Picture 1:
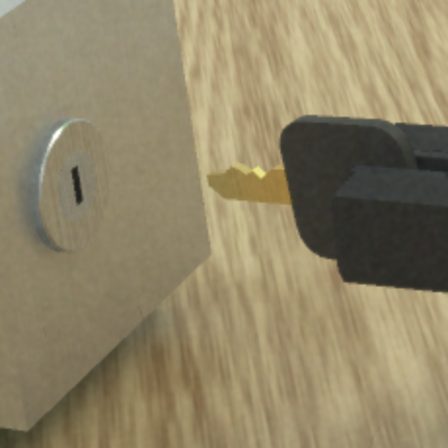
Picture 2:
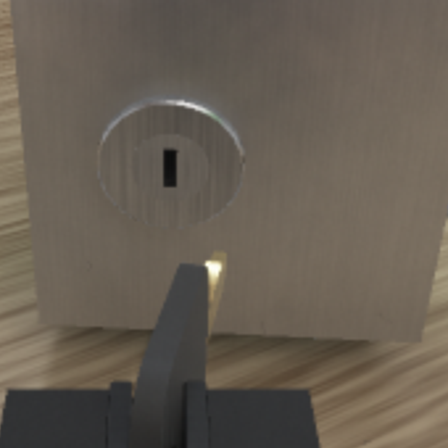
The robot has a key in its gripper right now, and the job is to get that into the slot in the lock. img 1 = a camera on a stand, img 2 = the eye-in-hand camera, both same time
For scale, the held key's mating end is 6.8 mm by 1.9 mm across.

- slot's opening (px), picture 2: (170, 168)
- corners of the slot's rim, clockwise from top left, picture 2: (163, 148), (177, 149), (176, 187), (163, 186)
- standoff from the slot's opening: 23.0 mm
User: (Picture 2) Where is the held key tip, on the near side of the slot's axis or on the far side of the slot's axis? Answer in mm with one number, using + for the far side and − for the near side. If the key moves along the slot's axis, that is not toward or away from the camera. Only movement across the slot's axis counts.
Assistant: 0.2
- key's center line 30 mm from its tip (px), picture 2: (175, 402)
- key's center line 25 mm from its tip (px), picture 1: (324, 187)
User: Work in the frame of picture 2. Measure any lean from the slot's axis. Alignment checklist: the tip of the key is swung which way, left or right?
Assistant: right
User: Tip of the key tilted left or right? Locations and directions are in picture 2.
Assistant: Right
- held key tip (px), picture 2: (220, 258)
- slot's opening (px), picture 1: (77, 185)
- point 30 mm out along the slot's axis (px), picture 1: (223, 198)
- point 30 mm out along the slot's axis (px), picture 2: (156, 284)
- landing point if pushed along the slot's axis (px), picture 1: (100, 168)
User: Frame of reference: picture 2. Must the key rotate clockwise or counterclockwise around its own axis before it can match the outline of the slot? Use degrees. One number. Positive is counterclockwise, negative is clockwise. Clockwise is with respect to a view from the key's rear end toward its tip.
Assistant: 0
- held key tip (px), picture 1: (210, 178)
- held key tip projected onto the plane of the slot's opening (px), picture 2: (221, 172)
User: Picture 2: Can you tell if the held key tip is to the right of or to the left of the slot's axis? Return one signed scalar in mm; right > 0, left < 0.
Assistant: 8.4
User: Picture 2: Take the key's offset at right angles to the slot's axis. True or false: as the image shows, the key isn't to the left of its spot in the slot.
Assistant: True
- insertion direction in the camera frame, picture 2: [0.07, -0.50, 0.86]
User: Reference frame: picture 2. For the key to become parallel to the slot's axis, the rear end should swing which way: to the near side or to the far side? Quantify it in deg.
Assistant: far side, 4°
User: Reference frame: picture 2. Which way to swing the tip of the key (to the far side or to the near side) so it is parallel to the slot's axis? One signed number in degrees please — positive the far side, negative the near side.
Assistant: -4
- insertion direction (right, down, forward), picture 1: [-0.88, -0.03, 0.47]
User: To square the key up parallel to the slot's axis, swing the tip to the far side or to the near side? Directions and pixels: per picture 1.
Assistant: near side
